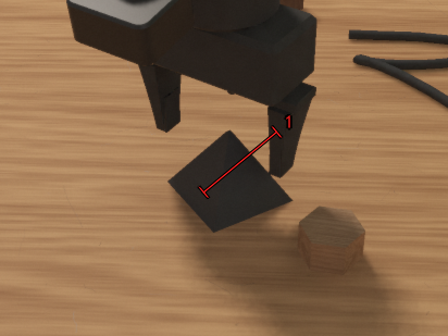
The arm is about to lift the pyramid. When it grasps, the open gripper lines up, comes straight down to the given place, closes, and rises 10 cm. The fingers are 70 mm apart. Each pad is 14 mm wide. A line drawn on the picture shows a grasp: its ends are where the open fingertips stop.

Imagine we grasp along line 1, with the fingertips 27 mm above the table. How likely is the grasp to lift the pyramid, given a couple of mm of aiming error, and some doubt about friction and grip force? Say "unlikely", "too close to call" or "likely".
unlikely
